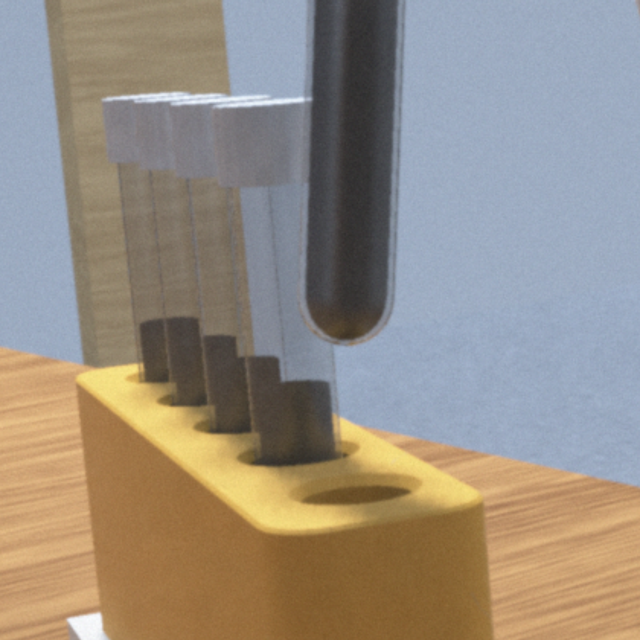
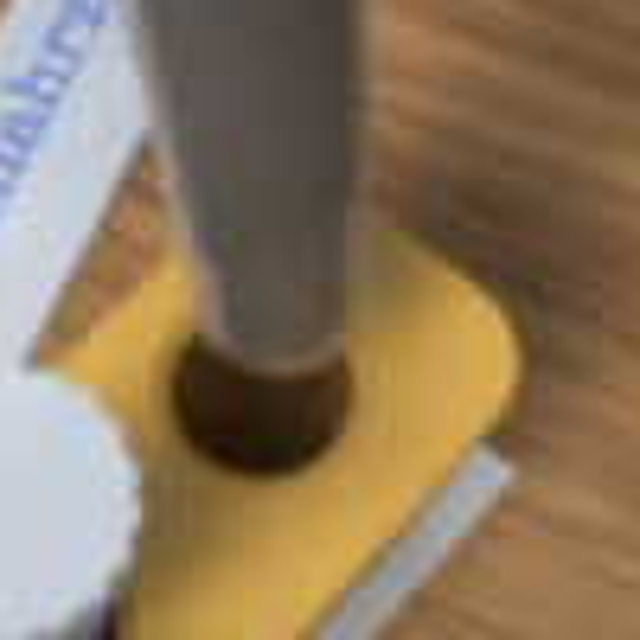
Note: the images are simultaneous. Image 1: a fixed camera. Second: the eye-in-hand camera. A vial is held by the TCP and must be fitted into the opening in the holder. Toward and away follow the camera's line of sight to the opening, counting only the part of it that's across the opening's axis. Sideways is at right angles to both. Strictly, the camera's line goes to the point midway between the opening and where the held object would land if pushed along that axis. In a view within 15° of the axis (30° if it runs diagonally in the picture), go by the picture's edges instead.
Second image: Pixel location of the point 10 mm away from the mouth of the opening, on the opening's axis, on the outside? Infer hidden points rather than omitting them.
(272, 358)
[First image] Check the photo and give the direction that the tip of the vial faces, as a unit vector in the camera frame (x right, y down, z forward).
[-0.04, 1.00, 0.08]
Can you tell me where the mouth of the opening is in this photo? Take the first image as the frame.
(355, 488)
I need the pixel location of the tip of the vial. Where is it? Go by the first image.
(344, 344)
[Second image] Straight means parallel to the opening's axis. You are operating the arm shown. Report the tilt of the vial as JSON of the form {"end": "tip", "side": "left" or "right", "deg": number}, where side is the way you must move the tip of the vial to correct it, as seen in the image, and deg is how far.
{"end": "tip", "side": "left", "deg": 8}
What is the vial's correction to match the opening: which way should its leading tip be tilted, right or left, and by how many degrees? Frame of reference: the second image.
Left, 8 degrees
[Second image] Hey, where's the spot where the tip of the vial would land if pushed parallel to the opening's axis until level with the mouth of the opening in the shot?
(262, 384)
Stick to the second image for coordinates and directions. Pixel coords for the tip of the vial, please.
(284, 314)
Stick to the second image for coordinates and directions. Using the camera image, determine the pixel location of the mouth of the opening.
(263, 385)
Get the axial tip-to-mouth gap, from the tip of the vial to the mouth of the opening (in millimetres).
24.2 mm
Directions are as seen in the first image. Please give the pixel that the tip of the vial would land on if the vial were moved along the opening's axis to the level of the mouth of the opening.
(356, 488)
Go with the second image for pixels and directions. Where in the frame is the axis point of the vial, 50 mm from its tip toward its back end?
(251, 54)
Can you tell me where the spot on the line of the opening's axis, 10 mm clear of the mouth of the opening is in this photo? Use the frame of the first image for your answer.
(350, 429)
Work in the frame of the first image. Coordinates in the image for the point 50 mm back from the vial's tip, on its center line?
(355, 37)
